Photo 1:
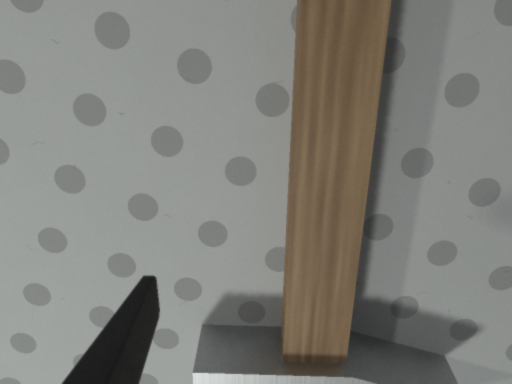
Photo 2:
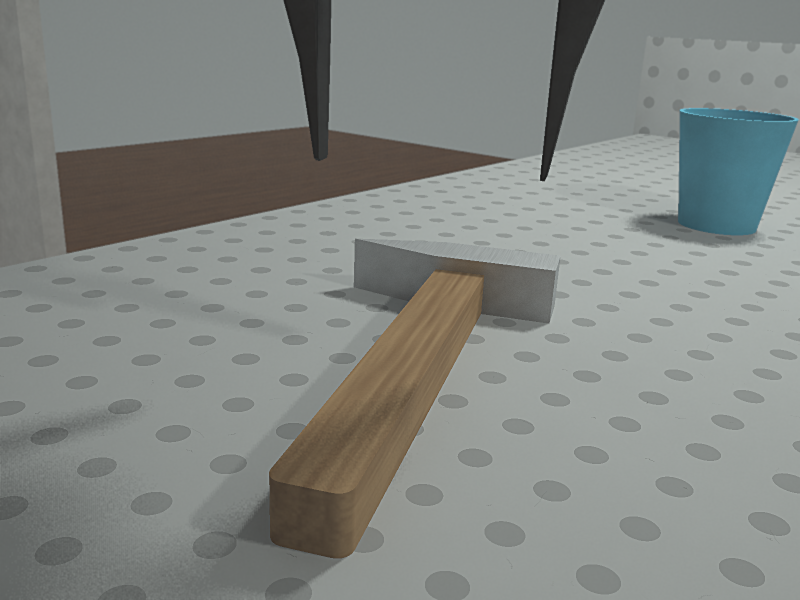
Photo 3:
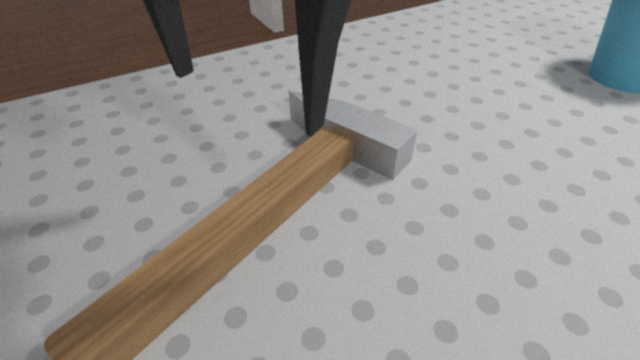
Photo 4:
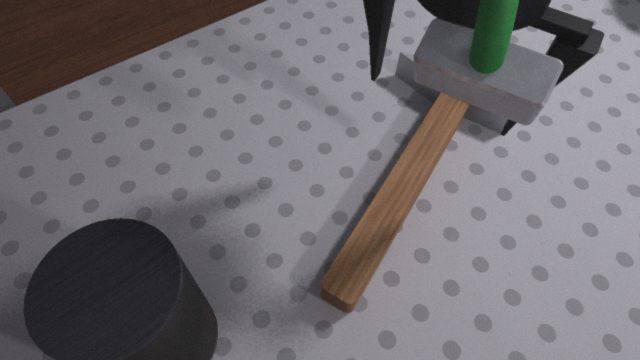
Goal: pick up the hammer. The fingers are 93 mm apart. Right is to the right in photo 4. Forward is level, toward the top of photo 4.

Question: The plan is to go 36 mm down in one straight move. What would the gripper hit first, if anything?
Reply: Nothing
